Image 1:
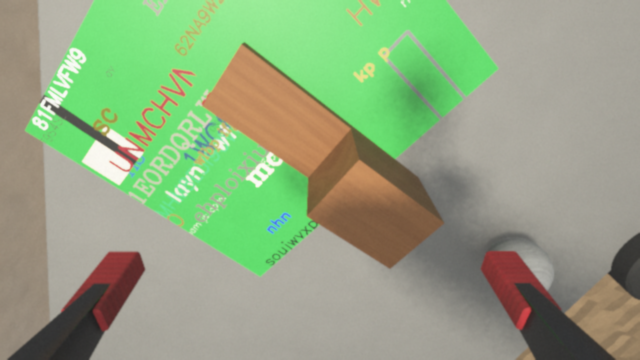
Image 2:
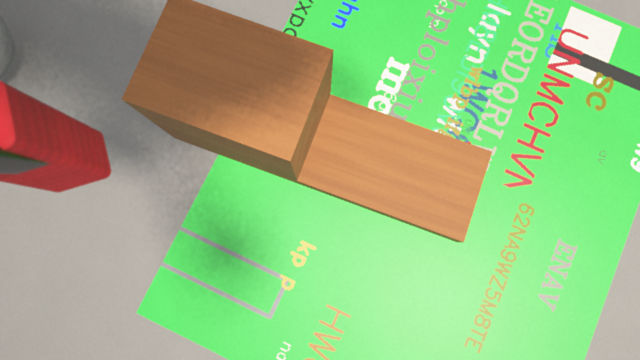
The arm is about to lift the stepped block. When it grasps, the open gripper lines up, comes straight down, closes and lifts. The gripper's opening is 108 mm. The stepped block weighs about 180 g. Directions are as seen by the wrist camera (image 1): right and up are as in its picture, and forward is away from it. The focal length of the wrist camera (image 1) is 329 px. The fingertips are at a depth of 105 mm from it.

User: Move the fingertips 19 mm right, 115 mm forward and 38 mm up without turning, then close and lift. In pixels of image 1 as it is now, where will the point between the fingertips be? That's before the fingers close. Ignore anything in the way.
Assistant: (345, 161)

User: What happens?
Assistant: It slips out as the fingers close.
